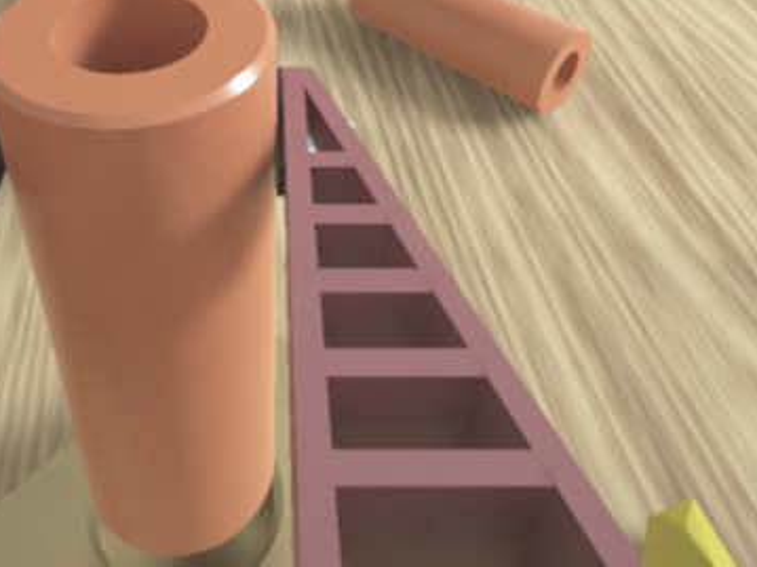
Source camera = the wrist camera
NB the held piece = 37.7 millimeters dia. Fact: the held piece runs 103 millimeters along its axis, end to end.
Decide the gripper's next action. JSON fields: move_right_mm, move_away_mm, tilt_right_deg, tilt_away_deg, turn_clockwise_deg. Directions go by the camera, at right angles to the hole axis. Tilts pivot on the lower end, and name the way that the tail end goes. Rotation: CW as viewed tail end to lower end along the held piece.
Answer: {"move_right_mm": 0.0, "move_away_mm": 0.1, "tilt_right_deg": 0, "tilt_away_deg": 0, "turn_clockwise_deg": 0}
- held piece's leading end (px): (181, 456)
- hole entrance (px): (185, 496)
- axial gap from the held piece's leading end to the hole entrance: 16 mm
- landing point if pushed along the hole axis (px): (185, 497)
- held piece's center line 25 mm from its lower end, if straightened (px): (172, 384)
